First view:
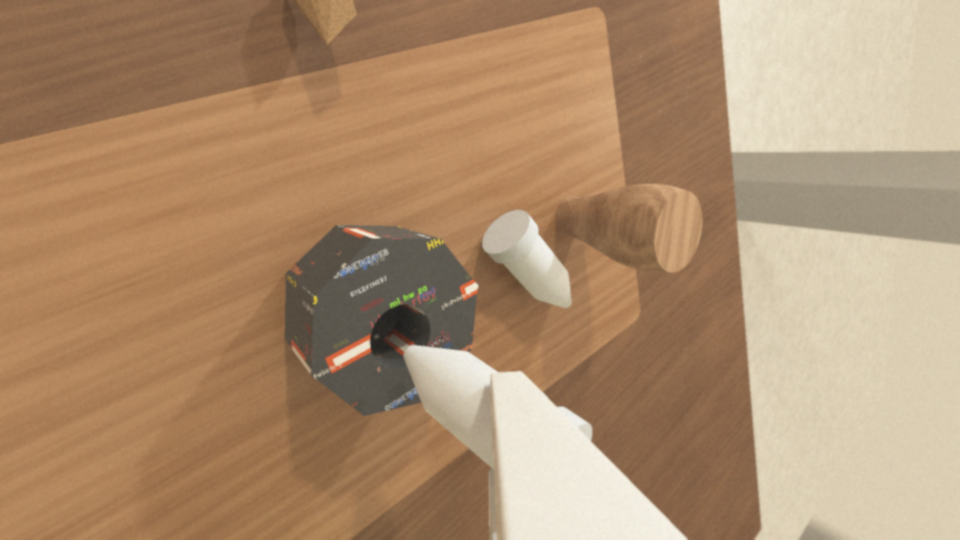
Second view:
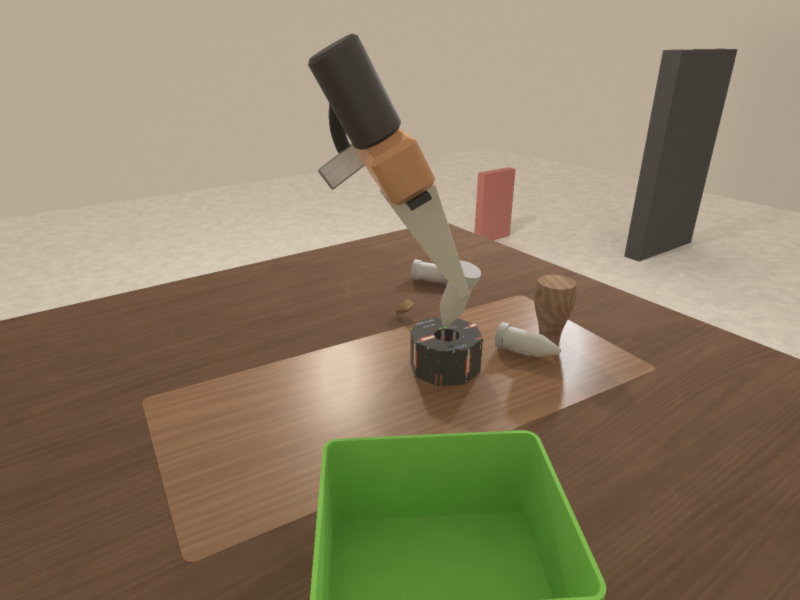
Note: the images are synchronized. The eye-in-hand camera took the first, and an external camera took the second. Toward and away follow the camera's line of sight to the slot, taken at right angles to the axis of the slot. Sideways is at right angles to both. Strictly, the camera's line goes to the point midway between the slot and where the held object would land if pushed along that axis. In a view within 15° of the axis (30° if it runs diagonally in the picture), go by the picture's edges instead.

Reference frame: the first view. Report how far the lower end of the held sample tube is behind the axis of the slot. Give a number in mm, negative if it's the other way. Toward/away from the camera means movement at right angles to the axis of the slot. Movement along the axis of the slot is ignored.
-0.7
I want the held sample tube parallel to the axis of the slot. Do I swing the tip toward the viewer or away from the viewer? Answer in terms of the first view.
Away
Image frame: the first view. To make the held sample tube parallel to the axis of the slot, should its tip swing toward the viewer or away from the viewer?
Away
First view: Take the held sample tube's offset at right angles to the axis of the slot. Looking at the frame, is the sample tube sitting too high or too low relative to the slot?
Too low
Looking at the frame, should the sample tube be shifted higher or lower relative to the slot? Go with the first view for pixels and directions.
Higher
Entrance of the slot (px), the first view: (401, 336)
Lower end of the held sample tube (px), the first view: (410, 352)
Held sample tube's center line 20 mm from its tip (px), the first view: (447, 381)
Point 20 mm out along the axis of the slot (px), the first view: (426, 354)
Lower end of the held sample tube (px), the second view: (445, 325)
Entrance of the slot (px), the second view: (446, 334)
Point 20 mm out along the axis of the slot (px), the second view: (447, 317)
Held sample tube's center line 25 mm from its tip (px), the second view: (452, 304)
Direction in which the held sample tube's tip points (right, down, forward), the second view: [-0.25, 0.79, 0.56]
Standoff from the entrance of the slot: 12.2 mm
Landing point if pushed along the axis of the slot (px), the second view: (444, 335)
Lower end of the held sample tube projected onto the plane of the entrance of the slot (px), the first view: (395, 341)
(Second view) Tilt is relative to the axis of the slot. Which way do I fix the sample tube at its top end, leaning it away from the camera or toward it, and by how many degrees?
Away from the camera, 8°
